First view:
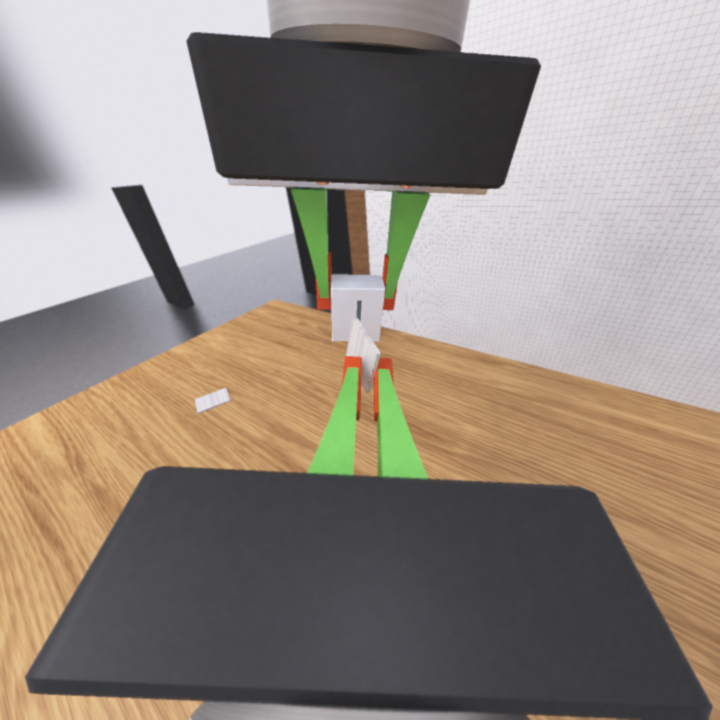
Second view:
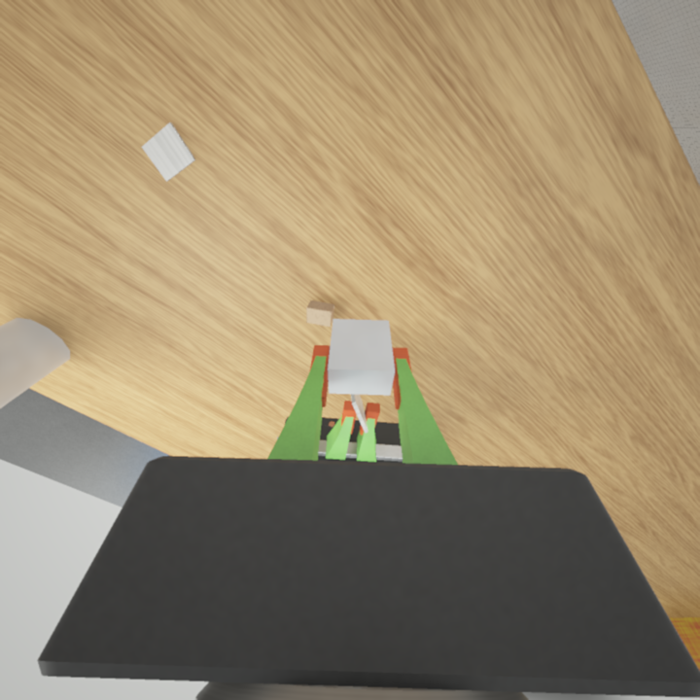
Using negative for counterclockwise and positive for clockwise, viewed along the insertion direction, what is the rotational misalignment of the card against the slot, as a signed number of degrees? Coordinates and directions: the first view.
+9°
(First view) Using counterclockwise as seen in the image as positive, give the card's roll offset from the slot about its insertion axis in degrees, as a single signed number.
-9
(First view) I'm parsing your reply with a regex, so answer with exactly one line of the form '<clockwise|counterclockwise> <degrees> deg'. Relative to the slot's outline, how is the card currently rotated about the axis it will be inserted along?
clockwise 9 deg
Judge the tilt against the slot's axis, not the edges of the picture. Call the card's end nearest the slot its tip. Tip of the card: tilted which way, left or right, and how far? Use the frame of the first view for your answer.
16° to the left
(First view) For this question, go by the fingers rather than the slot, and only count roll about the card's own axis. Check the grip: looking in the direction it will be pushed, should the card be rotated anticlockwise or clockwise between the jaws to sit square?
It should be rotated anticlockwise between the jaws.
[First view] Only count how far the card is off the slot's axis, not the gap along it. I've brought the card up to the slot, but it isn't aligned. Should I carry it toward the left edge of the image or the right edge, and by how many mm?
The right edge, 5 mm
